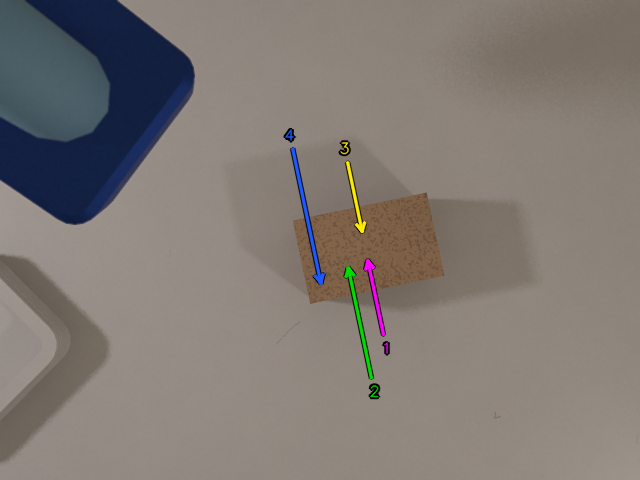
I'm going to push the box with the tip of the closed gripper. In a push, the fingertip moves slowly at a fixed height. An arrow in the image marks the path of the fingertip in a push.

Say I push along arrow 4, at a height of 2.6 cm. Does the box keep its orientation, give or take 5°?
No
